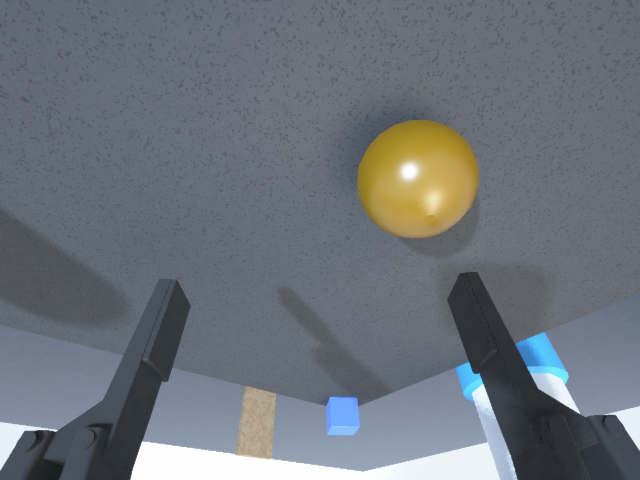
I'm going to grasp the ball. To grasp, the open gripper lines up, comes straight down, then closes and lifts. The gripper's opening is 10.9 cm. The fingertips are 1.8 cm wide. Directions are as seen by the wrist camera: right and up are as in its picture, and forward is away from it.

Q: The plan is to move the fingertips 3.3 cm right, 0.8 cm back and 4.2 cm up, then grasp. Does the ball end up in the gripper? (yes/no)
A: yes

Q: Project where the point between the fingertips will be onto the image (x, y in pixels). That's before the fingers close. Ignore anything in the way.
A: (406, 181)

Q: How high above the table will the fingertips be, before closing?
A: 2.5 cm

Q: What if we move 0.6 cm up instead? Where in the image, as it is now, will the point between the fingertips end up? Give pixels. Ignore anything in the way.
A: (319, 273)

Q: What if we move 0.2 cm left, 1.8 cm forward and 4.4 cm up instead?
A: (315, 188)

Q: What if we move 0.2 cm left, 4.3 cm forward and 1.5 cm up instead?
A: (315, 249)

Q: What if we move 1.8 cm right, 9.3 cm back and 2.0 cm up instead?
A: (465, 237)

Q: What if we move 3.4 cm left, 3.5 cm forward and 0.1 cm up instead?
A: (252, 277)

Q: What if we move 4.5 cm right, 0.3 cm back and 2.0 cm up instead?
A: (431, 240)

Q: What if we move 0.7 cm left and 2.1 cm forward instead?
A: (303, 282)
